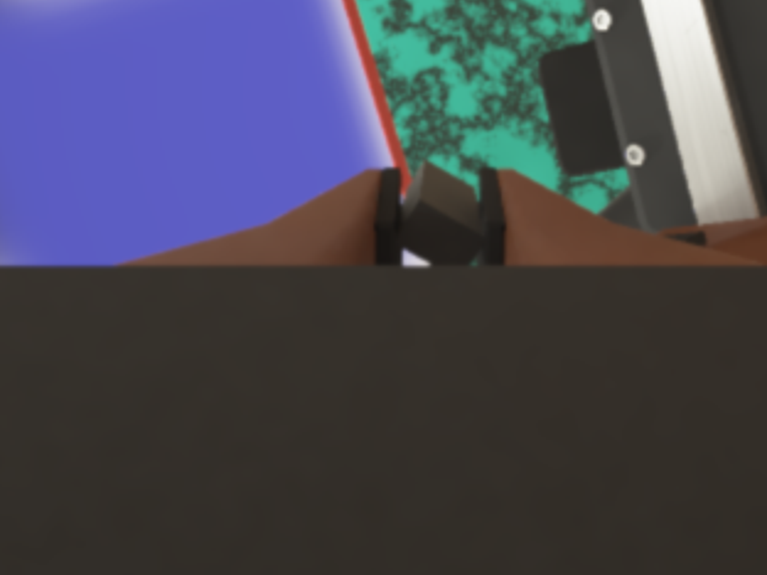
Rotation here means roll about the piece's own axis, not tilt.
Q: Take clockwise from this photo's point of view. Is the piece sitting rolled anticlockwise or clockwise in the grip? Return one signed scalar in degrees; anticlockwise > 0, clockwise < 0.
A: -30
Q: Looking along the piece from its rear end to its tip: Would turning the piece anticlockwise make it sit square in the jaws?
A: yes
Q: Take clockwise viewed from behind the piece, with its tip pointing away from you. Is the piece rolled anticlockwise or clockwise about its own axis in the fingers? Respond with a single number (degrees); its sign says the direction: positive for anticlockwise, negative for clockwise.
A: -30
